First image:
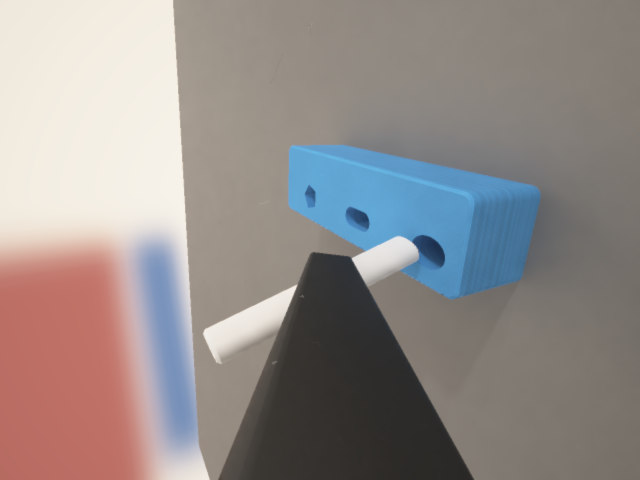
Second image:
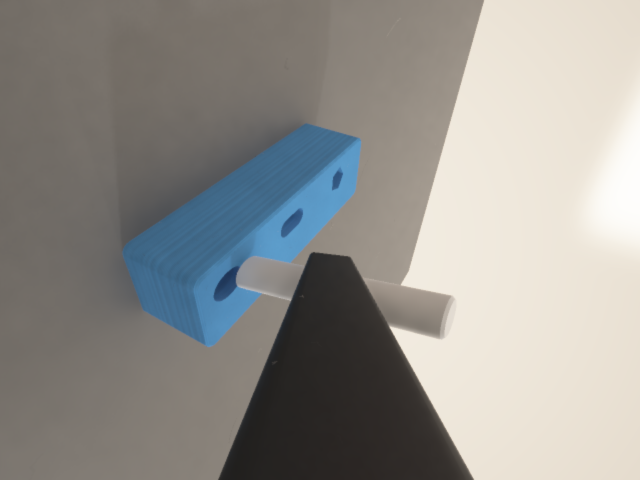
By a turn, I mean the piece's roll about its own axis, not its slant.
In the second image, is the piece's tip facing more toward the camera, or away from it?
Away
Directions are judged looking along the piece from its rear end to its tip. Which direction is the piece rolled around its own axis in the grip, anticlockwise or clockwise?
Anticlockwise
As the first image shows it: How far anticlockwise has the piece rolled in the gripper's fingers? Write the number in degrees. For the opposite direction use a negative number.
+17
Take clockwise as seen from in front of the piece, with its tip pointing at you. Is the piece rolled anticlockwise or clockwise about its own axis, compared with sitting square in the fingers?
Clockwise
